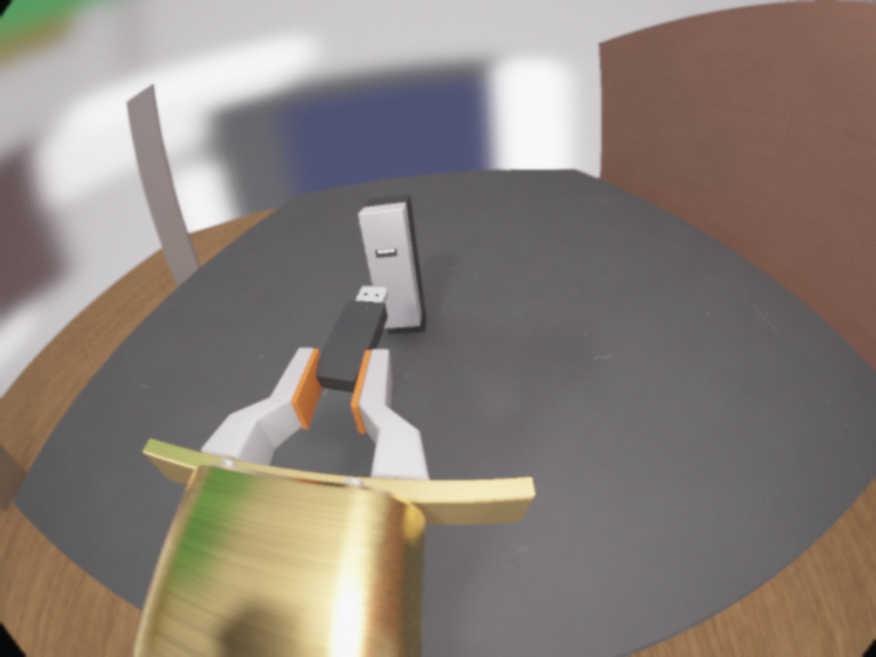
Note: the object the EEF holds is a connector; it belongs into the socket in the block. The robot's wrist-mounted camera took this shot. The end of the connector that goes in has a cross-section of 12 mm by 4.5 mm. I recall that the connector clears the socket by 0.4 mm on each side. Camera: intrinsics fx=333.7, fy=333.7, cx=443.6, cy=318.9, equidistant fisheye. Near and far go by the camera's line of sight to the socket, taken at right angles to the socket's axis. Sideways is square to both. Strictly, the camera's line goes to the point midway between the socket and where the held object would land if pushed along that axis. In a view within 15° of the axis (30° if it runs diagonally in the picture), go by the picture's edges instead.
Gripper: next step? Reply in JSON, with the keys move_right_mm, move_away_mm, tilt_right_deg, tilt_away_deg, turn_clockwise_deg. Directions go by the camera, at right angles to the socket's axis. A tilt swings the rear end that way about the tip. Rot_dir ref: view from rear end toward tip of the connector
{"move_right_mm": -1.8, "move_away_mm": 1.0, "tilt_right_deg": 3, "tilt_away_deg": -13, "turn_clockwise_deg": -5}

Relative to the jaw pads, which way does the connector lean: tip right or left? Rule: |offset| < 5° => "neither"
Right

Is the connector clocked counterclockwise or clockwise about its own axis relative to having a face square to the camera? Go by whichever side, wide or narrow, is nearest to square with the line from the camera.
Counterclockwise

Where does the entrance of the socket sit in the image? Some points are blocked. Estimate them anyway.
(386, 253)

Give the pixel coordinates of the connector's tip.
(375, 290)

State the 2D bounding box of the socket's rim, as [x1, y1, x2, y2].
[374, 247, 397, 258]

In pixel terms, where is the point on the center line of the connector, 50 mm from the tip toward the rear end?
(338, 380)

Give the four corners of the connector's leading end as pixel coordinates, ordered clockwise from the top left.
(362, 285), (387, 287), (388, 295), (364, 293)

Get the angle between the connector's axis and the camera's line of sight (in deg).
44°

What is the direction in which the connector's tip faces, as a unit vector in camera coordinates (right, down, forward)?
[0.13, -0.69, 0.71]

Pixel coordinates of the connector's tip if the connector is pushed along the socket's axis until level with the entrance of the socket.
(389, 252)
